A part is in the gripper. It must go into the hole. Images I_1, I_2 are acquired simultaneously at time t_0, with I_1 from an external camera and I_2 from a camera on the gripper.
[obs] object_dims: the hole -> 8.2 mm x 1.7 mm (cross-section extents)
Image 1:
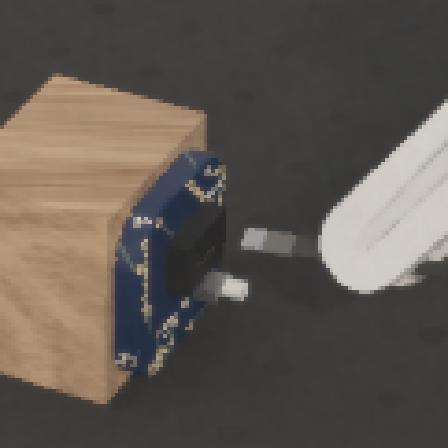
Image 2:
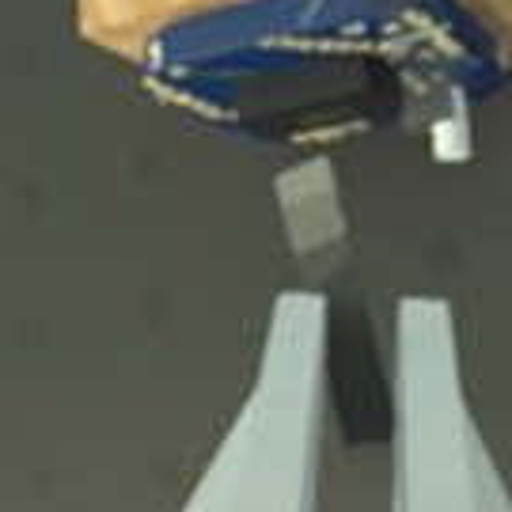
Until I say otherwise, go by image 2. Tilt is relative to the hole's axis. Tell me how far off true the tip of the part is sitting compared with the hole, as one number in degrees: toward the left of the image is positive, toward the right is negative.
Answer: 10°
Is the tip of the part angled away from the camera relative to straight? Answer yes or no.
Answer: yes
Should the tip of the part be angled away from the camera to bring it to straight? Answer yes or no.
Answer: no
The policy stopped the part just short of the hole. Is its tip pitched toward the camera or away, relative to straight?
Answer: Its tip is pitched away from the camera.
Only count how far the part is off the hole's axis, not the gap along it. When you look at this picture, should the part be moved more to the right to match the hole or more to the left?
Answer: right
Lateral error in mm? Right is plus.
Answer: -3.0 mm
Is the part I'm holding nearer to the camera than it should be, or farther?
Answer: It's nearer than it should be.
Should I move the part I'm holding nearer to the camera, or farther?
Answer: I should move it farther.
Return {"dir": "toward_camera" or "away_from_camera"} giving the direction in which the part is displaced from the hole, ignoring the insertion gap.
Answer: {"dir": "toward_camera"}
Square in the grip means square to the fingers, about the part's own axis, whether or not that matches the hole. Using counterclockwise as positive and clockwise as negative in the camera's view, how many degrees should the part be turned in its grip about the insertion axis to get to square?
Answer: -27°
